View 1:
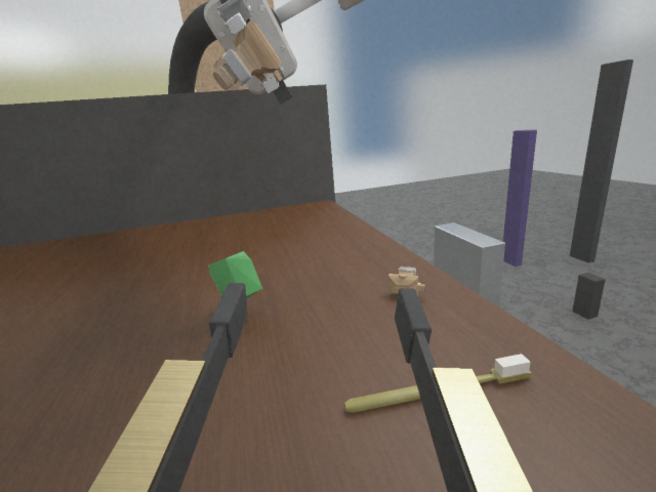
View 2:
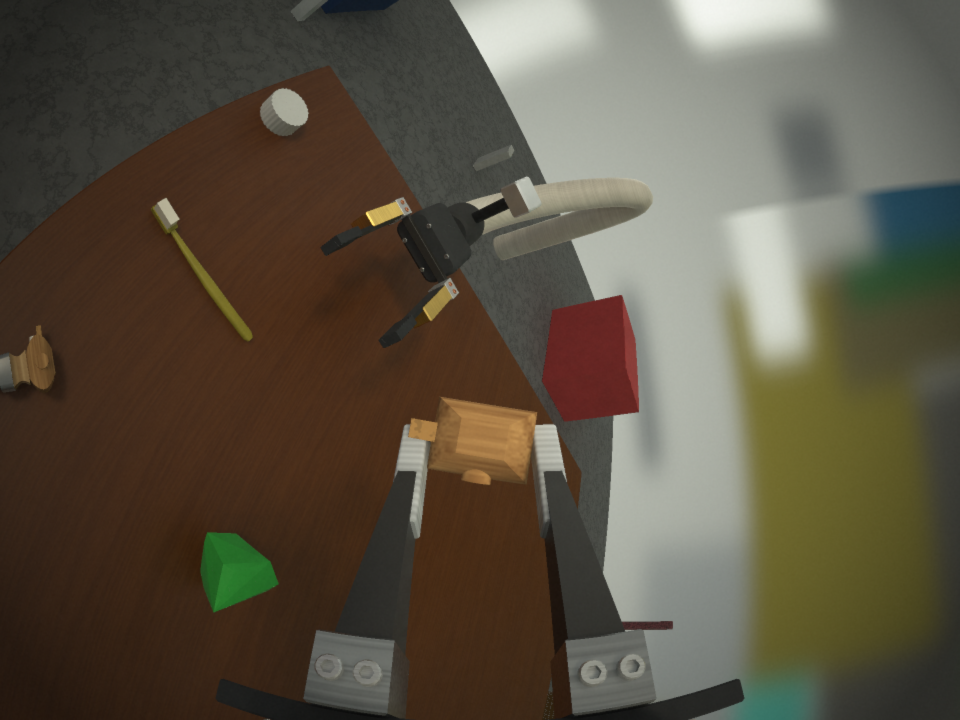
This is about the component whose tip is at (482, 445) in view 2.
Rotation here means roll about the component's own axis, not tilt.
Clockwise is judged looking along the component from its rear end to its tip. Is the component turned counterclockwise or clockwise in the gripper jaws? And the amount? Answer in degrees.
clockwise, 9°
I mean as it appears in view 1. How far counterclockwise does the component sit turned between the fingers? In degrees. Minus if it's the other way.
9
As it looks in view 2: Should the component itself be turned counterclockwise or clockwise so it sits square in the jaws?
counterclockwise
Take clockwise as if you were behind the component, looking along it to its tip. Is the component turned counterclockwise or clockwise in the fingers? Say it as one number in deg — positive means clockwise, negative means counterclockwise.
9
